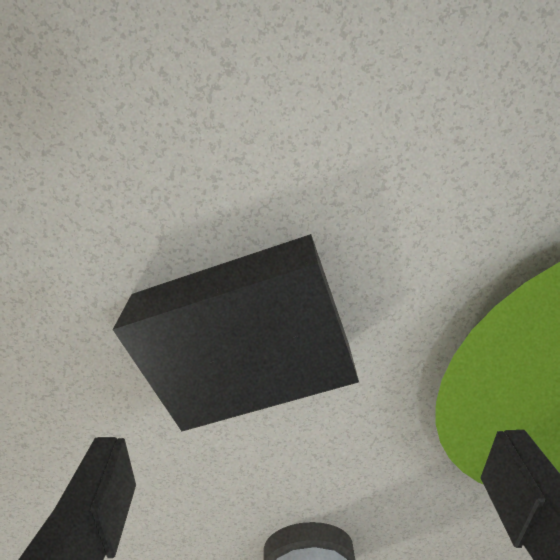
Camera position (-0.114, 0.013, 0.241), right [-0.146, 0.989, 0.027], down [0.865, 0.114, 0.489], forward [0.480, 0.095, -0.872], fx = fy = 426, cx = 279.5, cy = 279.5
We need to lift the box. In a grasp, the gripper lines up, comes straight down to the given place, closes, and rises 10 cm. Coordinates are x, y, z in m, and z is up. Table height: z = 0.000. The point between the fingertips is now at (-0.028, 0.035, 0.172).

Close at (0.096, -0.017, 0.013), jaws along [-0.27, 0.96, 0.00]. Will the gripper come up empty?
Yes
